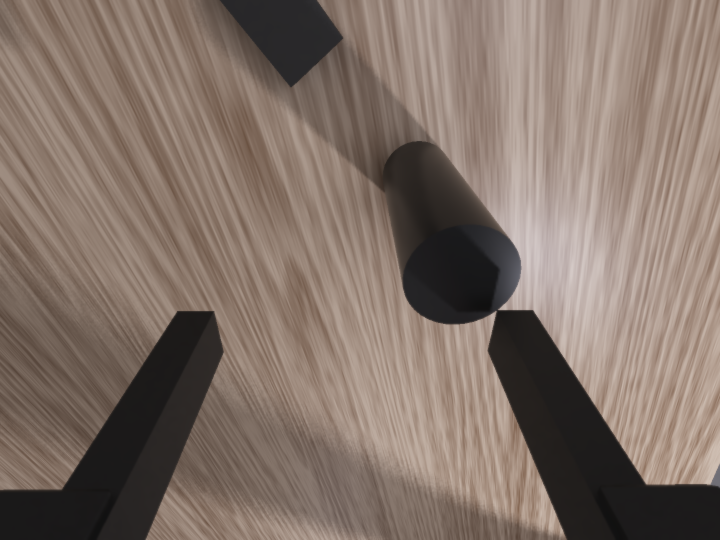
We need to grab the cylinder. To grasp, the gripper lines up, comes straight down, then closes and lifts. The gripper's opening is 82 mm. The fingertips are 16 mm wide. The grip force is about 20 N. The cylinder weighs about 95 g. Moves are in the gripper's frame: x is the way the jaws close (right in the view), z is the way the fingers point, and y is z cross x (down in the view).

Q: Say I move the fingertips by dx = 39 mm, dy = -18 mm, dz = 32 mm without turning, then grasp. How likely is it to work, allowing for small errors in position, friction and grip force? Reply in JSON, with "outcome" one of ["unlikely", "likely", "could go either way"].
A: {"outcome": "likely"}

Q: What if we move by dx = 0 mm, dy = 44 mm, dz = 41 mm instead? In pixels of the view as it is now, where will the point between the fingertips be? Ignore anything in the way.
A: (355, 345)

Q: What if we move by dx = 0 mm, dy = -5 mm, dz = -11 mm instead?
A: (357, 341)
